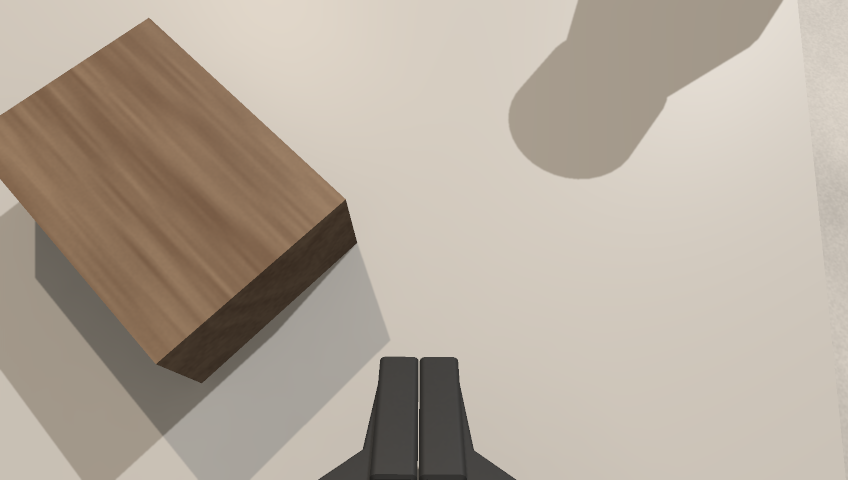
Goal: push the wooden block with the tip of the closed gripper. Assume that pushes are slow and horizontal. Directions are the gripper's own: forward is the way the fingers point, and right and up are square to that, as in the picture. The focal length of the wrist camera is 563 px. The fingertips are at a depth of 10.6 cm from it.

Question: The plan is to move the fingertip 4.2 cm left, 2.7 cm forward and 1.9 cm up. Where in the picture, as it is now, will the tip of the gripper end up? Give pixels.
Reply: (221, 233)

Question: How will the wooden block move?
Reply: It slides along with almost no turn.

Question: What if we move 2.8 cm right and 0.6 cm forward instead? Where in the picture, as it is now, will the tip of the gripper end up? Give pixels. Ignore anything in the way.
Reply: (559, 375)

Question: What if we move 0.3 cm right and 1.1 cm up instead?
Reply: (434, 354)
